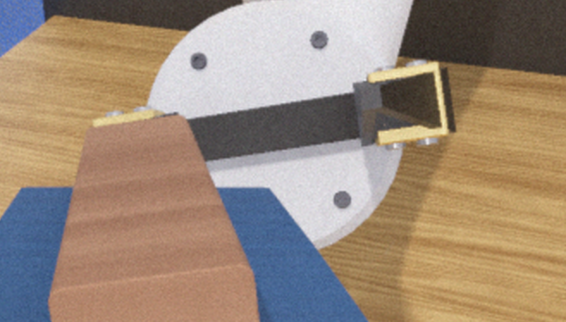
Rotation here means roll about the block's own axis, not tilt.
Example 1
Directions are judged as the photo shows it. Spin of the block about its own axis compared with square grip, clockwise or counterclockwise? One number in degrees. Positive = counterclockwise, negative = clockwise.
8.0
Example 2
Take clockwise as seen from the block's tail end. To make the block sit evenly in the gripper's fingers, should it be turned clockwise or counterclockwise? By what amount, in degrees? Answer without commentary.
clockwise, 8.0 deg
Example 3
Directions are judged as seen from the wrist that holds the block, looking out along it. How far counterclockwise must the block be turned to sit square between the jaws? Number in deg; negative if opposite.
-8.0
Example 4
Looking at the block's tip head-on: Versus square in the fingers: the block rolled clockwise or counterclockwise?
clockwise
